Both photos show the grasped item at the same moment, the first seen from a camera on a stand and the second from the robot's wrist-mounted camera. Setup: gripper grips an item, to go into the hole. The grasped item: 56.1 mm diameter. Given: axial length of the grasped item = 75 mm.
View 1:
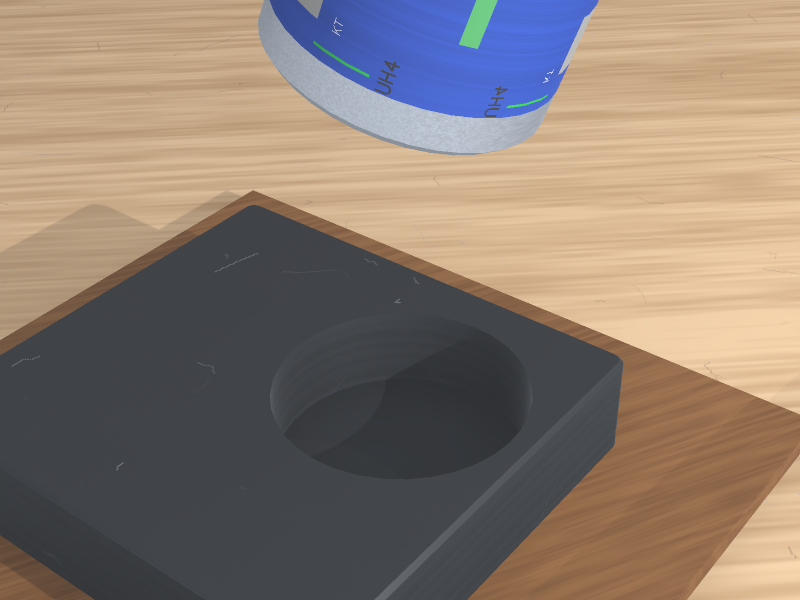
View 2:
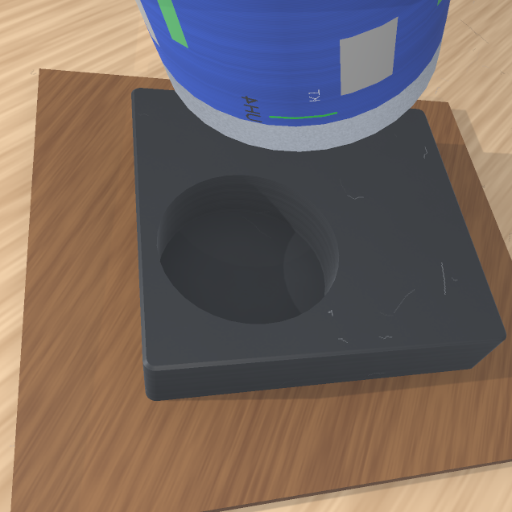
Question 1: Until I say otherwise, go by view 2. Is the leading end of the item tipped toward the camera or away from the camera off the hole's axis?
Away
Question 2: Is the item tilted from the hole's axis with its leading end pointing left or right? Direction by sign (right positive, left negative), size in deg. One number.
14
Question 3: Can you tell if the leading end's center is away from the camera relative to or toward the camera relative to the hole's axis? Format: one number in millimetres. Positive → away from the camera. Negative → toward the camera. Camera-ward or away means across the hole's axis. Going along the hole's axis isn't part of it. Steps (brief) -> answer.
View 2: leading end at (302, 41), hole at (252, 244)
View 1: leading end at (401, 70), hole at (401, 389)
Let g be the gap along the axis, d the offset away from view 2's camera, and s the offset to the right in view 2
s ≈ 1.2 mm
In view 2 it looks 42.9 mm out along the axis: 0.59 g + 0.81 d = 42.9
In view 1 it looks 59.7 mm out along the axis: 0.78 g - 0.35 d + 0.52 s = 59.7
Solving: g = 75.0 mm, d = -1.7 mm
Answer: -1.7
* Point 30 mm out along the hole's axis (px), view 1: (399, 276)
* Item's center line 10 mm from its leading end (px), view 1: (418, 24)
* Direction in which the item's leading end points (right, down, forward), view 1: [-0.31, 0.73, 0.61]
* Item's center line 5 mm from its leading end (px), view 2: (300, 21)
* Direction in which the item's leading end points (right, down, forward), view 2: [0.00, 0.33, 0.94]
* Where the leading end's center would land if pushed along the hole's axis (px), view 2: (254, 249)
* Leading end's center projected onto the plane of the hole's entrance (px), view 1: (404, 383)
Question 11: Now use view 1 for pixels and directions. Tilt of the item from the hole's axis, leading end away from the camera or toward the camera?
Away
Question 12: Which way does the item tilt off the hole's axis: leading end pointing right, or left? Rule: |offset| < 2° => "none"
Left
